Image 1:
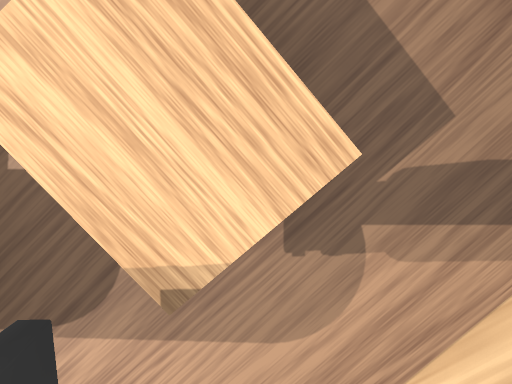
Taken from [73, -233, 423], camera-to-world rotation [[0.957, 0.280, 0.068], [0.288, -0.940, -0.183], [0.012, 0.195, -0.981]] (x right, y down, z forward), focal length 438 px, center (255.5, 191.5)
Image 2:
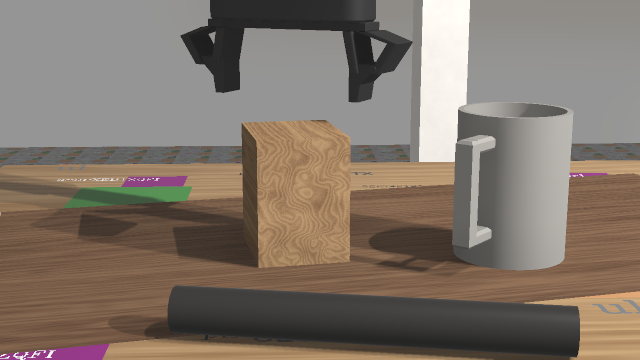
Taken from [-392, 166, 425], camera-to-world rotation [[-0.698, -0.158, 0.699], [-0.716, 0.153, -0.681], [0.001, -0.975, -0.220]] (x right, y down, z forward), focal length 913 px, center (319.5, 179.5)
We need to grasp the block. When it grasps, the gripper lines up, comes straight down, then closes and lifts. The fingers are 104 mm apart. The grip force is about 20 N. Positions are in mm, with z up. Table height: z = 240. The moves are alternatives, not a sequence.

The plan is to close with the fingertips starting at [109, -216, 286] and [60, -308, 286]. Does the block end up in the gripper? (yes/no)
yes

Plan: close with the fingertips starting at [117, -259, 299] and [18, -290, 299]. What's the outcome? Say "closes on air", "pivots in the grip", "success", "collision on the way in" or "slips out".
slips out

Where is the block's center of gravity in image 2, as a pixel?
[293, 189]

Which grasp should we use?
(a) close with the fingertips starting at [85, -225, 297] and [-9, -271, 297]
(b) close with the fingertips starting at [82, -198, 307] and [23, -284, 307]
(b)

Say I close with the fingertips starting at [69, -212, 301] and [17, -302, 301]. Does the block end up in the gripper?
Yes

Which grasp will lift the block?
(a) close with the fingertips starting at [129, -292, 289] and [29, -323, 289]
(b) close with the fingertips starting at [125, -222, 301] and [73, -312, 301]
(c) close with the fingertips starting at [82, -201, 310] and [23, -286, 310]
(c)

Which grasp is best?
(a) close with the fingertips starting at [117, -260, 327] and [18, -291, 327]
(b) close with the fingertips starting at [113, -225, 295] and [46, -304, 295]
(b)

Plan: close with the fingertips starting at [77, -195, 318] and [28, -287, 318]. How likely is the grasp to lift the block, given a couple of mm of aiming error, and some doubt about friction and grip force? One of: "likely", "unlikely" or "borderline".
likely
